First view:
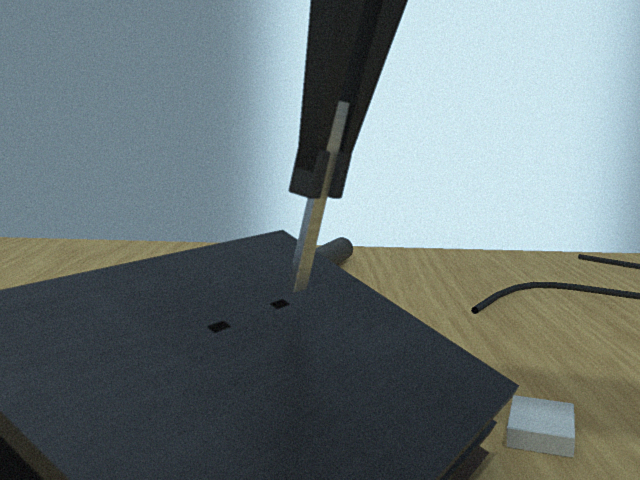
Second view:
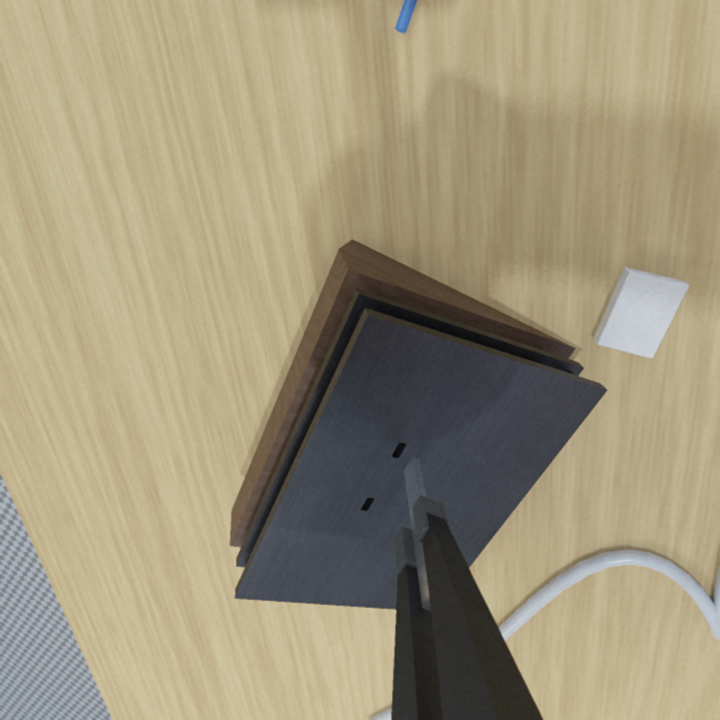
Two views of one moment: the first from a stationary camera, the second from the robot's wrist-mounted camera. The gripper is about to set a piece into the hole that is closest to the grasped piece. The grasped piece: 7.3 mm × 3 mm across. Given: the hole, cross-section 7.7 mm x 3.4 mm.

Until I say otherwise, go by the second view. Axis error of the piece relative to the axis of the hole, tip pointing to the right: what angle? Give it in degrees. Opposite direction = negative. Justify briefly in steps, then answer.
Tip at (411, 465)
10 mm back along its center line: (414, 482)
If it were straight, that would be at (419, 485)
The difference has a component of 3.6 px to the left
At about 2.85 px/mm, that's 3.6 / 2.85 = 1.3 mm
Its rear end leans asin(1.3 / 10) = 7° that way, so its tip points to the right
=> 7
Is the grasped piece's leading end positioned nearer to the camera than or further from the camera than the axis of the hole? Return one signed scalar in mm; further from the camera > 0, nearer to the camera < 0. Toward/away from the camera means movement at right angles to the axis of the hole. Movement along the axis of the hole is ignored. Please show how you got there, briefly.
The second view: tip at (411, 465), hole at (398, 450)
The first view: tip at (296, 289), hole at (279, 304)
Let g be the gap along the axis, d the offset away from the second view's camera, and s the offset to the right in the second view
s ≈ 2.5 mm
In the second view it looks 6.6 mm out along the axis: 0.72 g + 0.7 d - 0.01 s = 6.6
In the first view it looks 6.2 mm out along the axis: 0.89 g - 0.44 d + 0.12 s = 6.2
Solving: g = 7.5 mm, d = 1.8 mm
=> 1.8
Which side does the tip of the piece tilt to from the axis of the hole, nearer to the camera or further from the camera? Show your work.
If it were straight, the piece would be seen about 48° from end-on
It's seen about 36° from end-on
Its rear end leans 48 - 36 = 12° nearer to the camera, so its tip points further from the camera
=> Further
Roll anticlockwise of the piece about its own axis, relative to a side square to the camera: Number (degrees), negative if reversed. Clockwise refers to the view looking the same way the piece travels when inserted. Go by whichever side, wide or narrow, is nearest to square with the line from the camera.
-34
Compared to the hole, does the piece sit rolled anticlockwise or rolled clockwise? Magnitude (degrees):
Clockwise, 1°
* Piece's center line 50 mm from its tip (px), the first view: (333, 128)
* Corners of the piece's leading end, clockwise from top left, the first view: (286, 288), (298, 286), (306, 289), (294, 292)
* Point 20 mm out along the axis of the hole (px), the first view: (303, 249)
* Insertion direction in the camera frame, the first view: [-0.38, 0.85, 0.36]
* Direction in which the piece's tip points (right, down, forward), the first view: [-0.22, 0.96, 0.19]
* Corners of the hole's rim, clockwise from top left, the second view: (399, 442), (407, 443), (398, 458), (390, 457)
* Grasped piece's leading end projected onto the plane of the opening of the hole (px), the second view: (406, 451)
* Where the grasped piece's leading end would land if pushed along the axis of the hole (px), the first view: (287, 309)
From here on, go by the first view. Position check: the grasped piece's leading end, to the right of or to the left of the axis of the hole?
Right
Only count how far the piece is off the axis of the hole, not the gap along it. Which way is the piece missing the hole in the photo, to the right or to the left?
It's missing it to the right.
